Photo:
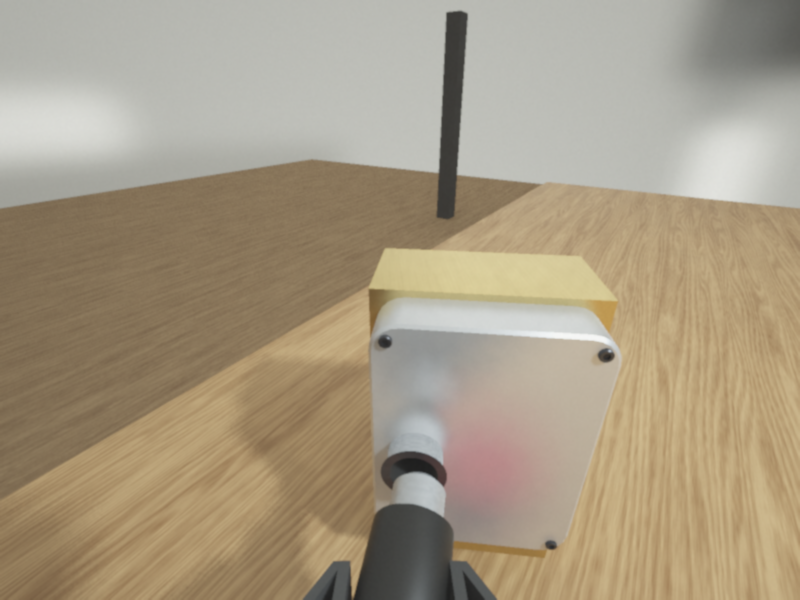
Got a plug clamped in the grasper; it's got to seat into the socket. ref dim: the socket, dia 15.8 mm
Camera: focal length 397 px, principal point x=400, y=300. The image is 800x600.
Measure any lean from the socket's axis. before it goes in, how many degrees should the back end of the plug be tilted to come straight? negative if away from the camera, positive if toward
+2°
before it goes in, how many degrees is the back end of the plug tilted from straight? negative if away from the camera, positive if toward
-2°
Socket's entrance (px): x=413, y=475
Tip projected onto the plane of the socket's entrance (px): x=421, y=463
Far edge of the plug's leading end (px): x=419, y=495
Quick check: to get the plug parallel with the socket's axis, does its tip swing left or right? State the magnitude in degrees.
Left, 5°
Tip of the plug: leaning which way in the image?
Right
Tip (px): x=420, y=484
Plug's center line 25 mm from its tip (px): x=405, y=573
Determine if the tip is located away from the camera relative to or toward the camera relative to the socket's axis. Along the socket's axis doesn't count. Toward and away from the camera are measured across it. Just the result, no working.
Toward
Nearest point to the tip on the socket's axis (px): x=411, y=495
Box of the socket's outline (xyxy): [389, 457, 437, 491]
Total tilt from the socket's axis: 5°
